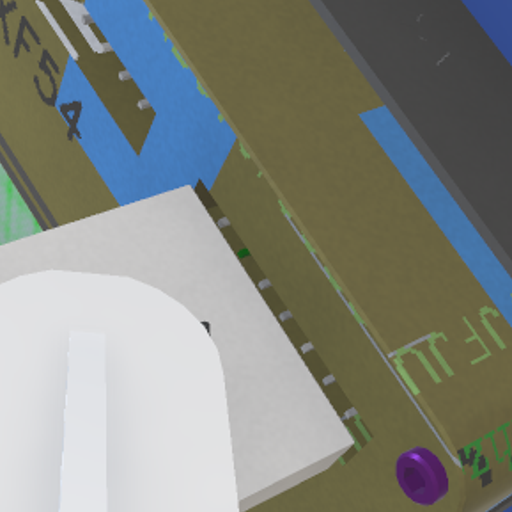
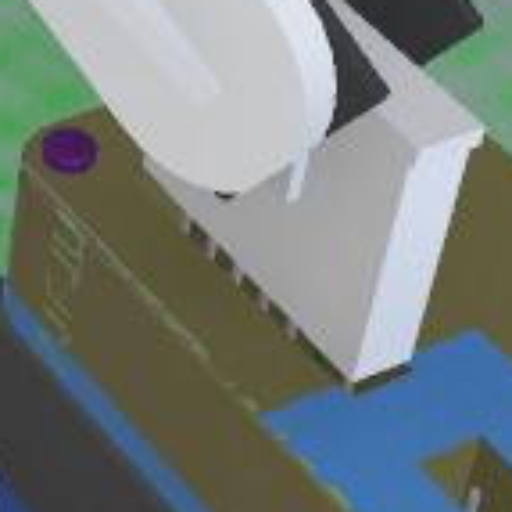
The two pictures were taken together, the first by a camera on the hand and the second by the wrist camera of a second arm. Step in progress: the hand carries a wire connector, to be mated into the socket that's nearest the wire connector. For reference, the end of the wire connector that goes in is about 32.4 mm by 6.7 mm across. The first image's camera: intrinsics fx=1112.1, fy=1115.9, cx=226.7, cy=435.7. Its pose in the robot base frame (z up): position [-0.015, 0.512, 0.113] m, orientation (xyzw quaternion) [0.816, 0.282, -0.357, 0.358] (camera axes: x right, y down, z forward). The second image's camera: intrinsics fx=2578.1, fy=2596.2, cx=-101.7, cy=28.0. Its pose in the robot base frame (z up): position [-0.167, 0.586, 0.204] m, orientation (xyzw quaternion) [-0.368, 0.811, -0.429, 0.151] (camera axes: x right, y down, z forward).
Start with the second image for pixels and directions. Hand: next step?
It's lined up and straight, so guide it straight in.
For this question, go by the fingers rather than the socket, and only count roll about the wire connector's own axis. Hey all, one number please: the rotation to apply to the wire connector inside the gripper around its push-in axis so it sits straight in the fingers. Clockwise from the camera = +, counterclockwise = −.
-17°
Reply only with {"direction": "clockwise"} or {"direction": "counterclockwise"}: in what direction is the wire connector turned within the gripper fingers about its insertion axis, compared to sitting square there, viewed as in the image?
{"direction": "clockwise"}
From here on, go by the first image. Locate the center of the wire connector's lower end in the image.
(260, 325)
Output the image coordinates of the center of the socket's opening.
(271, 321)
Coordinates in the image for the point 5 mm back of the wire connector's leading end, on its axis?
(222, 340)
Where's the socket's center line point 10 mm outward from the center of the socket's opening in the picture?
(195, 354)
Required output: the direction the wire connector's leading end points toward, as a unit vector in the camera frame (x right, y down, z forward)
[0.80, -0.37, 0.48]
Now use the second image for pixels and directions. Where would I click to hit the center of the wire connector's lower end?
(270, 261)
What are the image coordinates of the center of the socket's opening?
(269, 272)
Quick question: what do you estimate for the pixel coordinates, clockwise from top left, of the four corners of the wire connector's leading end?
(142, 168), (197, 150), (409, 362), (351, 385)
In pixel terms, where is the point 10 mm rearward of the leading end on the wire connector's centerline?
(289, 179)
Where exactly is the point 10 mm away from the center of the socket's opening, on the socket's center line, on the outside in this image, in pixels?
(286, 189)
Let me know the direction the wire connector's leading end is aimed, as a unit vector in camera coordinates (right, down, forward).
[-0.09, 0.80, 0.60]
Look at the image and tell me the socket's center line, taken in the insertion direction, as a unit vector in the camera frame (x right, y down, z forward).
[-0.07, 0.81, 0.59]
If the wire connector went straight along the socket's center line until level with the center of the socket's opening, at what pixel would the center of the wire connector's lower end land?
(268, 274)
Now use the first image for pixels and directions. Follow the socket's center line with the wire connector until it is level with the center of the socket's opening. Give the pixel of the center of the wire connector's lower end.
(271, 320)
